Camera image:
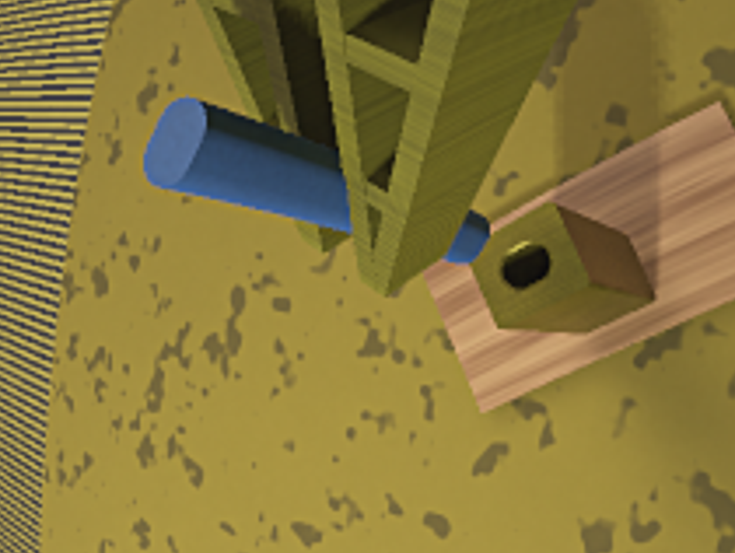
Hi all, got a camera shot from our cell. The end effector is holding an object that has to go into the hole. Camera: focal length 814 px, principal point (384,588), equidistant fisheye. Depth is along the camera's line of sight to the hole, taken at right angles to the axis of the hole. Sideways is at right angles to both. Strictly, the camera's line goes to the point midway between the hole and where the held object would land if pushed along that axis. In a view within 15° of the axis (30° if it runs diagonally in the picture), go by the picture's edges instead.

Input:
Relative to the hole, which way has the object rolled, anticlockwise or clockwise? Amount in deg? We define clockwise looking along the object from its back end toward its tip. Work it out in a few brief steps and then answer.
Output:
Across its tip, its midline runs from (453,261) to (481,214)
Matched to the hole, that would run from (444,251) to (491,225)
So it's rolled about 31° anticlockwise
Answer: 31° anticlockwise

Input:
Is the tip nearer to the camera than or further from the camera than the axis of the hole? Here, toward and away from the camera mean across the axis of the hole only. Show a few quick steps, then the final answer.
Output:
Tip at (467,238), hole at (525,265)
Gap along the axis ≈ 10.8 mm
Pushed straight in, it lands at (502,246)
Its miss has a component of 26.0 px further from the camera
Scale that way ≈ 6.1 px/mm
Offset = 26.0 / 6.1 = 4.3 mm
Answer: further

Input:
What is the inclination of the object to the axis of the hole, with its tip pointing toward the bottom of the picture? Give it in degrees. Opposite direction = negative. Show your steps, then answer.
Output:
Tip at (467,238)
50 mm back along its center line: (227,157)
If it were straight, that would be at (189,189)
The difference has a component of 35.3 px toward the top of the picture
At about 11.12 px/mm, that's 35.3 / 11.12 = 3.2 mm
Its back end leans asin(3.2 / 50) = 4° that way, so its tip points toward the bottom of the picture
Answer: 4

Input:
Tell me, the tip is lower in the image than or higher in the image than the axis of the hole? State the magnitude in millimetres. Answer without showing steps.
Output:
2.1 mm higher

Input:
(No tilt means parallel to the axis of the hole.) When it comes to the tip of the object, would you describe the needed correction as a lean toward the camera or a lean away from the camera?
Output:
Toward

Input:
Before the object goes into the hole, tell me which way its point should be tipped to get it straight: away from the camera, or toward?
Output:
Toward

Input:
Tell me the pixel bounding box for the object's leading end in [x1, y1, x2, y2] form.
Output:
[444, 212, 490, 264]

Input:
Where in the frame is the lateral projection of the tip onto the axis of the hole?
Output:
(491,258)
